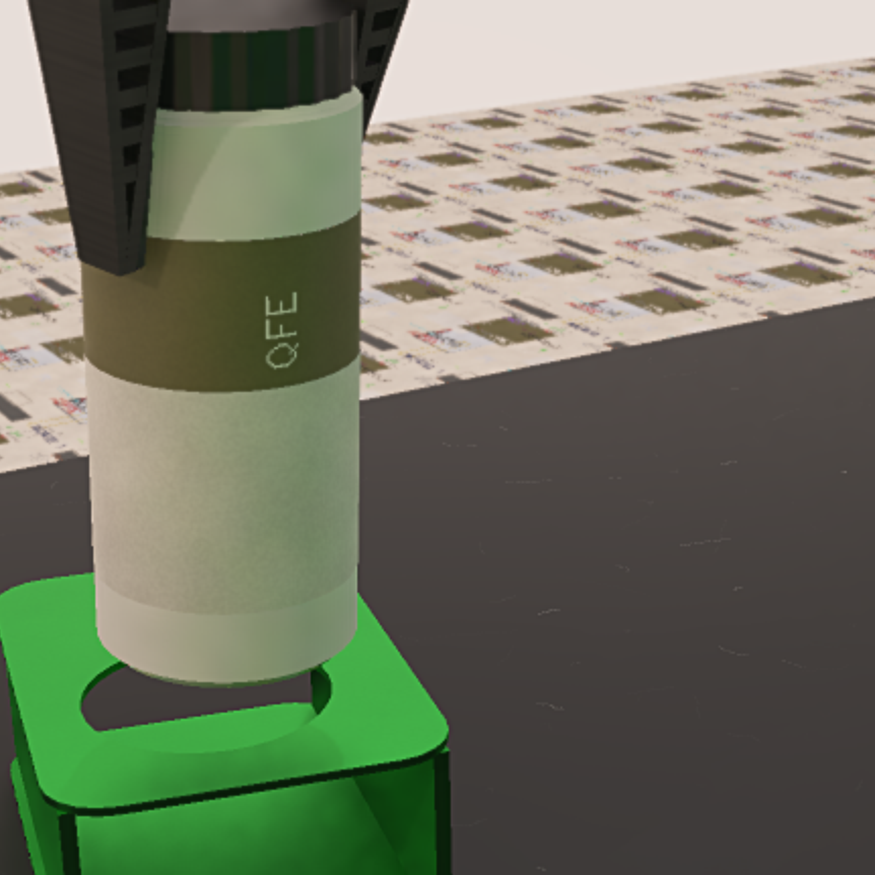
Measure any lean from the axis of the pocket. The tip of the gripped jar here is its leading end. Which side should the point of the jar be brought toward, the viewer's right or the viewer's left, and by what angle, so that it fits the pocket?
The viewer's right, 2.3°
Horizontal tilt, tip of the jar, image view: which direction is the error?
Left
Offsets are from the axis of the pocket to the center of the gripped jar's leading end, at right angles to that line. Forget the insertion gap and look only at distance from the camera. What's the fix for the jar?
Move it away from the camera.
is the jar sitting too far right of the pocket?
yes
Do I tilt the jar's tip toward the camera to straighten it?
Yes.
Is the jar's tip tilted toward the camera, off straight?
No.
